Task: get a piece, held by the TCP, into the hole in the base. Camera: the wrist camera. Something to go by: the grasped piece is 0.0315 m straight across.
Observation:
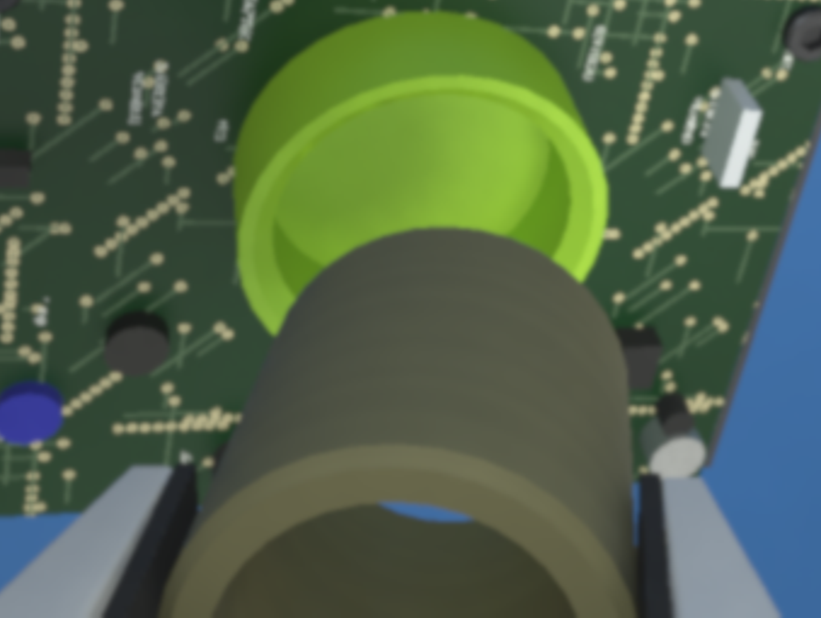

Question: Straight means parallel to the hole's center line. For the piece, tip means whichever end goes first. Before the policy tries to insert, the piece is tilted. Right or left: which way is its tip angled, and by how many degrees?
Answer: Right, 13 degrees

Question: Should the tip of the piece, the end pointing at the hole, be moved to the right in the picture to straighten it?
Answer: No

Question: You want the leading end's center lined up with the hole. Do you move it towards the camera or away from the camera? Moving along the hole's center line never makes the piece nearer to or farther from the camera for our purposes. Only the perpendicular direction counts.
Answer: away

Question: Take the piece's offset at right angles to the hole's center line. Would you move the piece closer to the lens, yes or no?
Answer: No

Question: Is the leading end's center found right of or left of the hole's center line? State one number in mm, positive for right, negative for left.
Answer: -1.9

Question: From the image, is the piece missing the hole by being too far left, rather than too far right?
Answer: Yes

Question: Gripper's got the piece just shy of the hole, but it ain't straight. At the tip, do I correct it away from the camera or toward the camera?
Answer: Toward

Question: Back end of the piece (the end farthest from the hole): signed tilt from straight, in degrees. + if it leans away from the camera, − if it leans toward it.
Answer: -17°
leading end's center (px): [447, 394]
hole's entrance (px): [428, 234]
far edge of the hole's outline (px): [455, 344]
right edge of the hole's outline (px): [574, 193]
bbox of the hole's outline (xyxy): [273, 106, 575, 352]
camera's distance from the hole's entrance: 14.6 cm
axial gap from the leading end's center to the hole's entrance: 24.7 mm
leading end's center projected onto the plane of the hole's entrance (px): [405, 216]
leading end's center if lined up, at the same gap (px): [474, 413]
